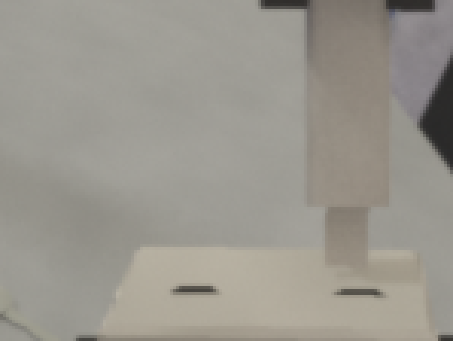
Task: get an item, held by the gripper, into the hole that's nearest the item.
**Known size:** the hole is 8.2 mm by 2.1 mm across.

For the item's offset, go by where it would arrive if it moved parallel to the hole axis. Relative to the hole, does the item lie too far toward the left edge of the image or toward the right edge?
It lies too far toward the left edge.
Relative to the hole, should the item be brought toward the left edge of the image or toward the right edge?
It should be brought toward the right edge.
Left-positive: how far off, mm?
2 mm
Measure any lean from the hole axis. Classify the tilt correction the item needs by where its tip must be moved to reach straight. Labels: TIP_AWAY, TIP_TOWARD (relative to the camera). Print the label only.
TIP_AWAY
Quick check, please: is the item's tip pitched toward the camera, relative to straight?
Yes
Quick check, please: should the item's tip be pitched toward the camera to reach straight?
No
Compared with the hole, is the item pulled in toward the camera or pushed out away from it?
Pushed out
